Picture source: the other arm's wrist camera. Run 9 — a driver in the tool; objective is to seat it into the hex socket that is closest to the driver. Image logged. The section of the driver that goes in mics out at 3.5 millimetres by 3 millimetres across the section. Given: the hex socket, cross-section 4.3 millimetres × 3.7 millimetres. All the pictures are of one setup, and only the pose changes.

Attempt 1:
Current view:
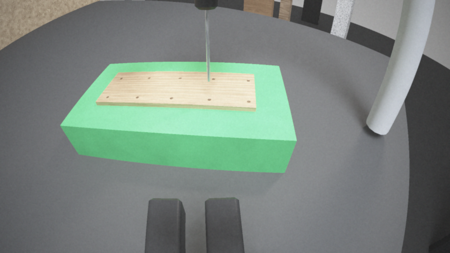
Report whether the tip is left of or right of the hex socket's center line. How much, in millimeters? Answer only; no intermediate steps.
0 mm

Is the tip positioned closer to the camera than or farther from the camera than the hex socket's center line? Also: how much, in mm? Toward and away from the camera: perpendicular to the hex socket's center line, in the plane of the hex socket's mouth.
3 mm farther

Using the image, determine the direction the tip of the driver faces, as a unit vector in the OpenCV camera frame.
[-0.01, 0.74, 0.68]

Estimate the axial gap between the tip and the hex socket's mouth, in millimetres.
22

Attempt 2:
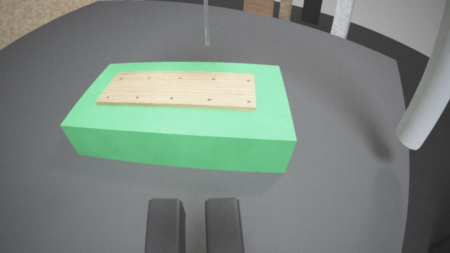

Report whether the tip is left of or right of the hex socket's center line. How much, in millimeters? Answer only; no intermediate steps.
1 mm right

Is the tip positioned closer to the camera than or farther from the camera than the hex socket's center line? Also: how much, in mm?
7 mm farther

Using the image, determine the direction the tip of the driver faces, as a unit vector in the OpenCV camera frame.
[0.00, 0.67, 0.74]

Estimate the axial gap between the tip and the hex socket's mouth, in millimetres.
61

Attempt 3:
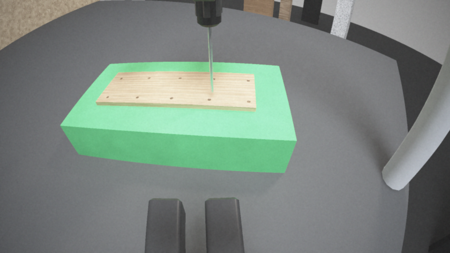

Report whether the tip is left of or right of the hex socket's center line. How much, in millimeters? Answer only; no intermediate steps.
4 mm right

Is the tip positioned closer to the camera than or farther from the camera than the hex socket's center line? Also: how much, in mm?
1 mm farther

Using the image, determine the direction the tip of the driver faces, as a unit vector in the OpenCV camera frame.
[0.00, 0.68, 0.74]

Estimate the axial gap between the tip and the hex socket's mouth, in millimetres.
9

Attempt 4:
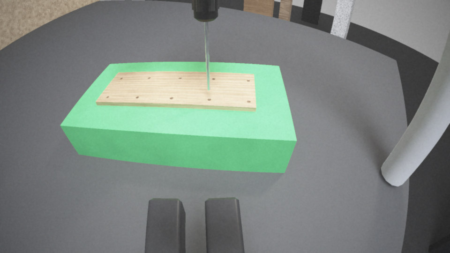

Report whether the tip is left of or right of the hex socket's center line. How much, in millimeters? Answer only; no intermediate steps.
0 mm

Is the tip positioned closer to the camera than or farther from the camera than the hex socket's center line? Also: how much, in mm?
0 mm

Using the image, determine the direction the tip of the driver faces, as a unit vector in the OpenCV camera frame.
[-0.01, 0.71, 0.70]

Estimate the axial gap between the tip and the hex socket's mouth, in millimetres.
13

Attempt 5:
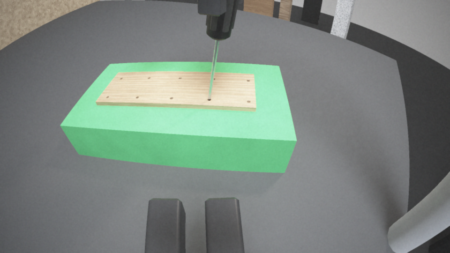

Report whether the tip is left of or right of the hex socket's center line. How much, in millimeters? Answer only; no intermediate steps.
0 mm

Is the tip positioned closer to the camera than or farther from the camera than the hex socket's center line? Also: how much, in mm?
0 mm

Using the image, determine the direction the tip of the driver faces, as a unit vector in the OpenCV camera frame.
[-0.14, 0.61, 0.78]

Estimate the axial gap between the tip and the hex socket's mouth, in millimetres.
2

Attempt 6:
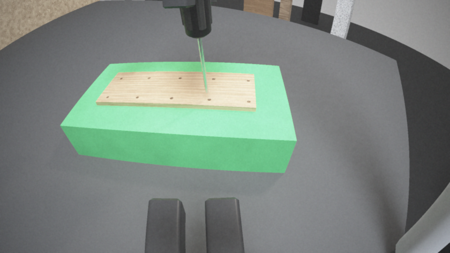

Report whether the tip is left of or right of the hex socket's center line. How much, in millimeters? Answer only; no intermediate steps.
2 mm left

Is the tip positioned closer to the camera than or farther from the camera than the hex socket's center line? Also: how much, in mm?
0 mm

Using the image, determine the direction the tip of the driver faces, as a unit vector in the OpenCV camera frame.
[0.03, 0.51, 0.86]

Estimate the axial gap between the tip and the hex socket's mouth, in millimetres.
10

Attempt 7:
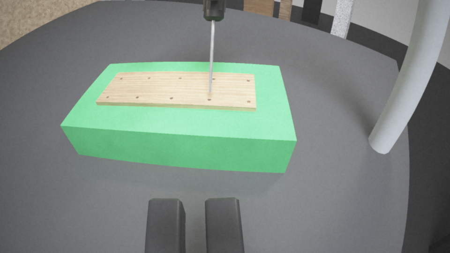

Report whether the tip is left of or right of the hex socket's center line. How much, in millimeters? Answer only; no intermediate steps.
1 mm right

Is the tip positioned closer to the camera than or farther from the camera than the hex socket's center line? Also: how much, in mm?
0 mm

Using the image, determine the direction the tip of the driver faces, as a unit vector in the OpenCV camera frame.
[-0.05, 0.94, 0.33]

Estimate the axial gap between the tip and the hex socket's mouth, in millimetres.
9

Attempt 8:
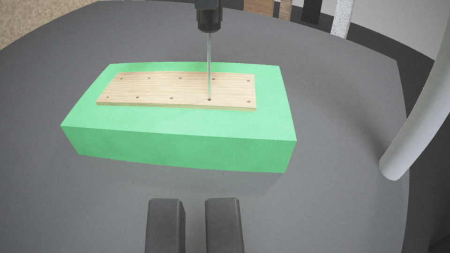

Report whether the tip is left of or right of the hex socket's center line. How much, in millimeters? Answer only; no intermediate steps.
0 mm

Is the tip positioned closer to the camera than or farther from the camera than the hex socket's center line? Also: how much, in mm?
2 mm farther

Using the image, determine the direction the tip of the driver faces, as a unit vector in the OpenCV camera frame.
[-0.04, 0.75, 0.66]

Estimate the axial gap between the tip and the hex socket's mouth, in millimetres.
0
